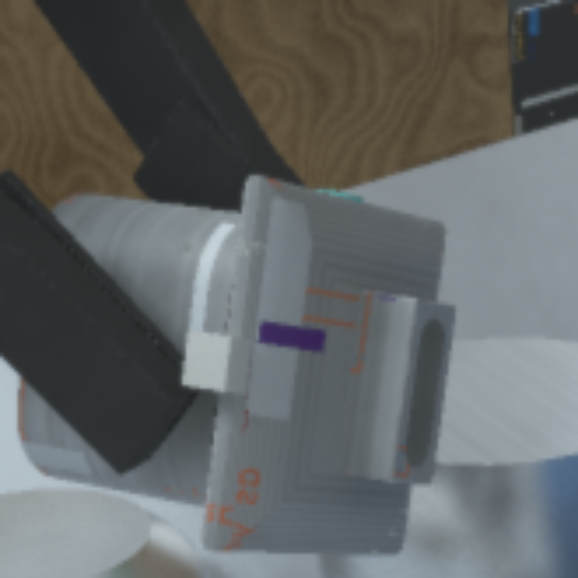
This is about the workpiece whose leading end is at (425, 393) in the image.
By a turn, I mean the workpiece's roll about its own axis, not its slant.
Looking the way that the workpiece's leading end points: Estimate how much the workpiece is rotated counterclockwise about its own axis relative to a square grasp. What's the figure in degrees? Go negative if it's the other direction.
24

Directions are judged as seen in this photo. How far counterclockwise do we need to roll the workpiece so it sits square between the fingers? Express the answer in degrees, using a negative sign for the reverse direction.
24

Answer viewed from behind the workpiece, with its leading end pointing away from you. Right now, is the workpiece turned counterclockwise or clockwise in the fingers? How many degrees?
Counterclockwise, 24°

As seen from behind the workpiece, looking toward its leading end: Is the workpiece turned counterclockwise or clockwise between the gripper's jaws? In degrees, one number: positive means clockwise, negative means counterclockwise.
-24
